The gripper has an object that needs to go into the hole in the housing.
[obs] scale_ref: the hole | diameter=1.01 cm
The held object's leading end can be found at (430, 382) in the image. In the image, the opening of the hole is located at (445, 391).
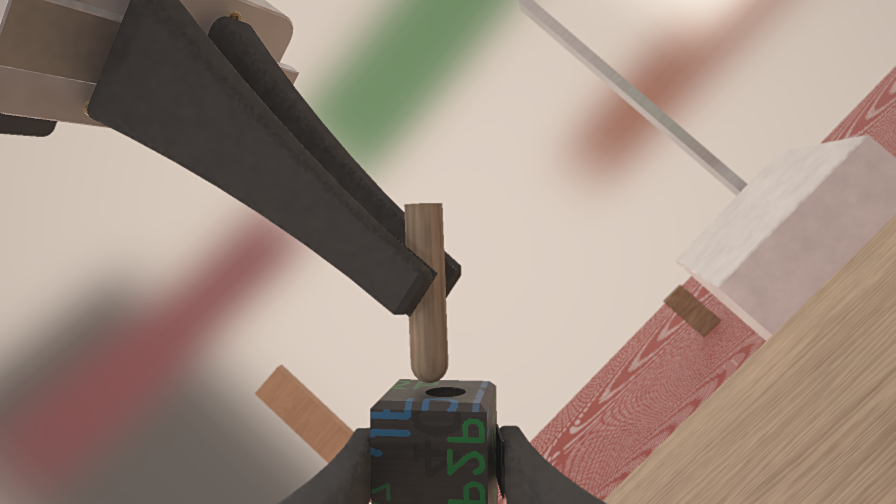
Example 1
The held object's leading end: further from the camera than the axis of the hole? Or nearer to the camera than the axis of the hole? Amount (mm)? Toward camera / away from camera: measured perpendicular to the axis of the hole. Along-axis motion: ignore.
3.7 mm further

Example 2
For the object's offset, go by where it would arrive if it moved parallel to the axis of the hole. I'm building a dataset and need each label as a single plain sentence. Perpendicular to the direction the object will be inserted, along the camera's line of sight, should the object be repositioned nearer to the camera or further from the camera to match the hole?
It should be repositioned nearer to the camera.

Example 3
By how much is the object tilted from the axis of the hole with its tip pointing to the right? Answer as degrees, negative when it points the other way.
1

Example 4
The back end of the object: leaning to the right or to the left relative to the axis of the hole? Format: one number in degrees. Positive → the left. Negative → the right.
1

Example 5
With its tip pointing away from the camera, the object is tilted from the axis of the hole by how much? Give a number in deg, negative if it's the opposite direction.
-1

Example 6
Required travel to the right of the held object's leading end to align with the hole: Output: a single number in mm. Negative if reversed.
3.8

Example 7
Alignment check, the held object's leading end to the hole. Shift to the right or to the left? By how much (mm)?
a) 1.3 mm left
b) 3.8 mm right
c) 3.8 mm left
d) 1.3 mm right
b
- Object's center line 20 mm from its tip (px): (427, 302)
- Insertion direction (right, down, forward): [0.02, 1.00, 0.04]
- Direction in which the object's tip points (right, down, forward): [0.04, 1.00, 0.03]
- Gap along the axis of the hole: 1.6 mm
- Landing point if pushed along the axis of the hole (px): (430, 388)
